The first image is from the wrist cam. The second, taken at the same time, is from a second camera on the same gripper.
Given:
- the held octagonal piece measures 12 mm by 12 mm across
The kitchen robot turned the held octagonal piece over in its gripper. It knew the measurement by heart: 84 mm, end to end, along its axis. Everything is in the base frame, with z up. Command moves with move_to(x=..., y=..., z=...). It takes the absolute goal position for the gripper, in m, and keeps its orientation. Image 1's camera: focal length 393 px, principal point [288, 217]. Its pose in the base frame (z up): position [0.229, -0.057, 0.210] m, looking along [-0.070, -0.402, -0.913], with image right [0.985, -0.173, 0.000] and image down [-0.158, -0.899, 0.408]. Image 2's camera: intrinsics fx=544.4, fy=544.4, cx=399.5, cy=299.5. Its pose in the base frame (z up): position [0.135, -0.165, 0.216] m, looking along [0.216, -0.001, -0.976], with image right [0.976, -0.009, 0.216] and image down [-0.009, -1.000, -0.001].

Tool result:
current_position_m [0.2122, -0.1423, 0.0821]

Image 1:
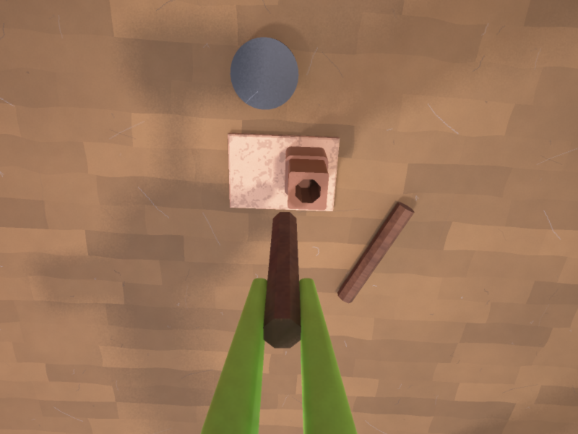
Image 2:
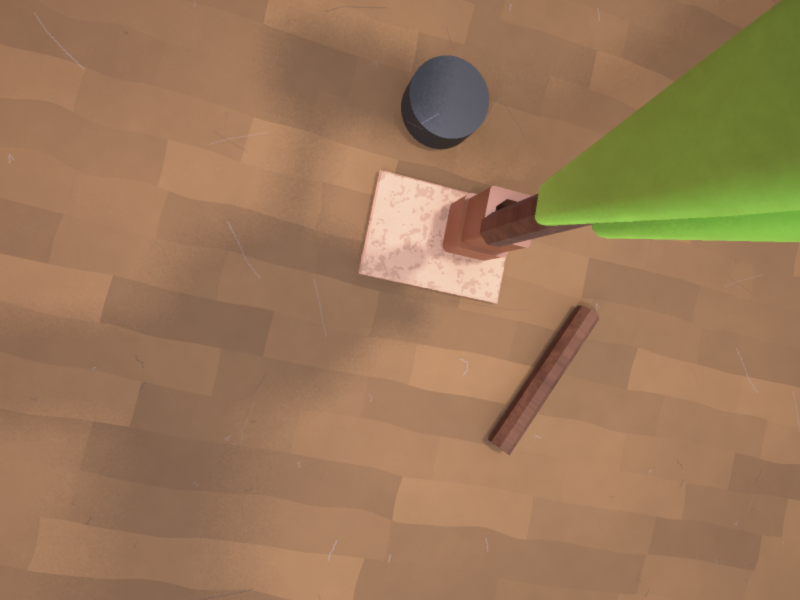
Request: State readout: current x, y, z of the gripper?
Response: [0.2122, -0.1423, 0.0821]
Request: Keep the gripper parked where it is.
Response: move_to(x=0.2122, y=-0.1423, z=0.0821)
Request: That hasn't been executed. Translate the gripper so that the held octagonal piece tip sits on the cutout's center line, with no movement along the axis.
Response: move_to(x=0.2263, y=-0.1344, z=0.0821)
